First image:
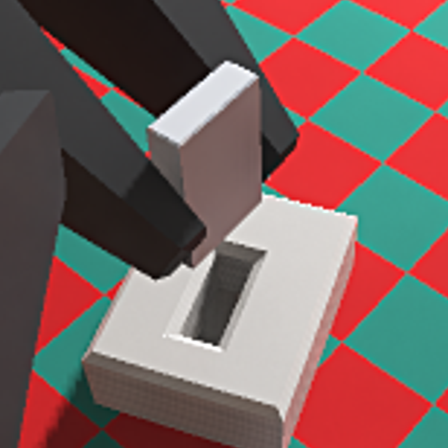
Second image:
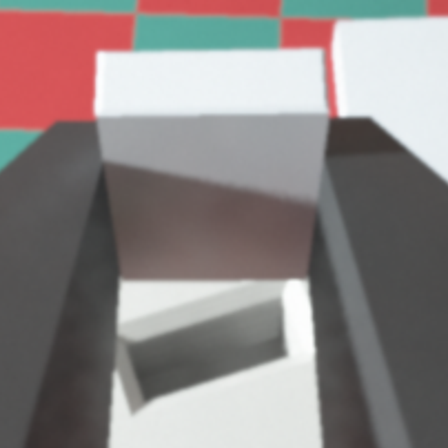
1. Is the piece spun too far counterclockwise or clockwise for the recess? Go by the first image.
Clockwise
